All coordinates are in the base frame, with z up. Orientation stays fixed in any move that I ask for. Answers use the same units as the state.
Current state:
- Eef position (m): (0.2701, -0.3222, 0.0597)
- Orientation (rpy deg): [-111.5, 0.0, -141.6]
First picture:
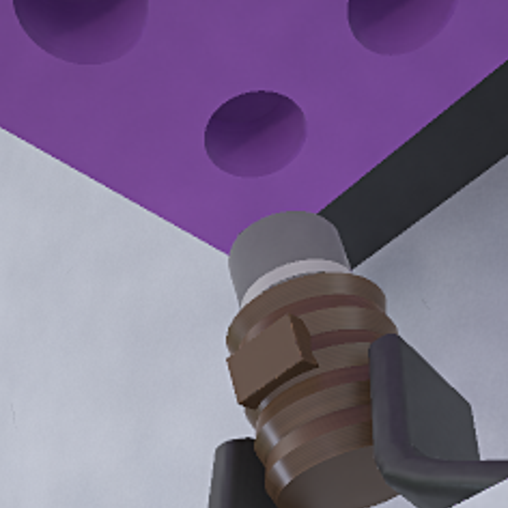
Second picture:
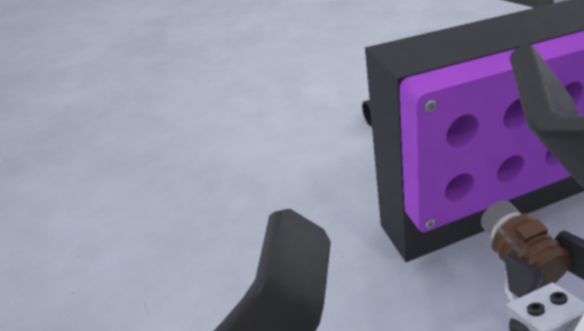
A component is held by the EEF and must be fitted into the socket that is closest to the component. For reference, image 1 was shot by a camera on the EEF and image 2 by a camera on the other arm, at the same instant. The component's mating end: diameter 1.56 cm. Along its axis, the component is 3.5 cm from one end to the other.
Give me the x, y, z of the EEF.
(0.2701, -0.3222, 0.0597)
